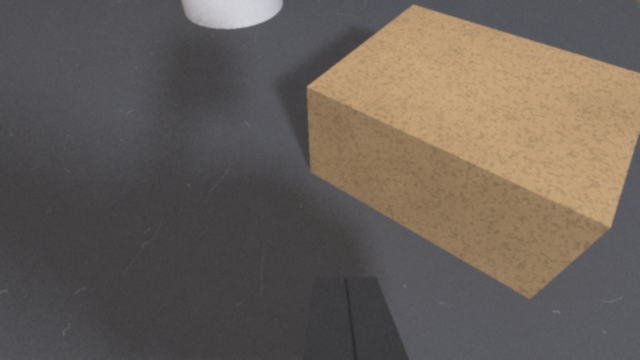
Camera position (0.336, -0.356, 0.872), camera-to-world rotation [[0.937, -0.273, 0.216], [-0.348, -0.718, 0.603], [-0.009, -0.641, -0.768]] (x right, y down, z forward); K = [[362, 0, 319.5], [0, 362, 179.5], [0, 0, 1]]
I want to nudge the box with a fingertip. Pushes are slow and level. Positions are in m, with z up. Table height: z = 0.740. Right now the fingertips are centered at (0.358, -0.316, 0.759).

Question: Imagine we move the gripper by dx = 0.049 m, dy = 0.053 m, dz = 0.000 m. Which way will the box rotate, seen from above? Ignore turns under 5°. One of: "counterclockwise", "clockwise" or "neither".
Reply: clockwise

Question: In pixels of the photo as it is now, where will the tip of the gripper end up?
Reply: (401, 147)

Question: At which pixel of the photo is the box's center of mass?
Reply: (463, 130)

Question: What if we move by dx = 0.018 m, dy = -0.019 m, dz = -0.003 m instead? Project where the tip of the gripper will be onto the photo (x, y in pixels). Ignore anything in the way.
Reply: (424, 338)

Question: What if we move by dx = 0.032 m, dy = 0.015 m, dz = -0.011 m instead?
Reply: (406, 244)
